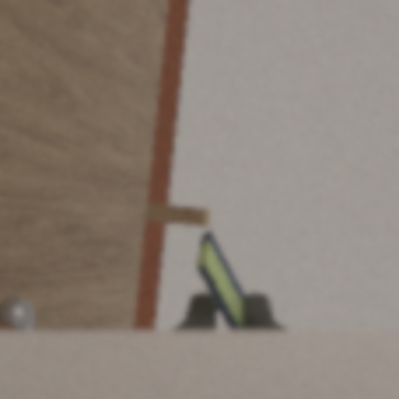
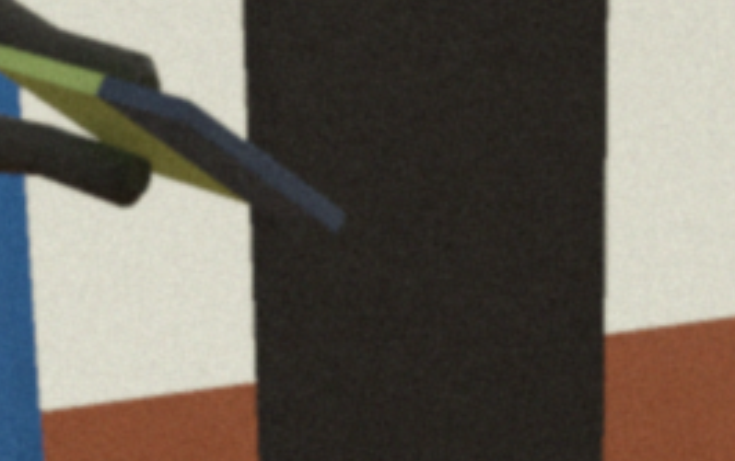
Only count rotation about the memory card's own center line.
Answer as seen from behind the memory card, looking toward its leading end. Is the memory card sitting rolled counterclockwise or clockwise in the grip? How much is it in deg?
27° counterclockwise
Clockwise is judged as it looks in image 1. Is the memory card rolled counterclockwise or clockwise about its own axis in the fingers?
counterclockwise
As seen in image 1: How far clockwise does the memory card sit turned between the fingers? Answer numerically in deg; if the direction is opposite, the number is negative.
-27
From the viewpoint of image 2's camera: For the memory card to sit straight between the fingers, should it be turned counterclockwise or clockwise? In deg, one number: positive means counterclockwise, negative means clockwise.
27
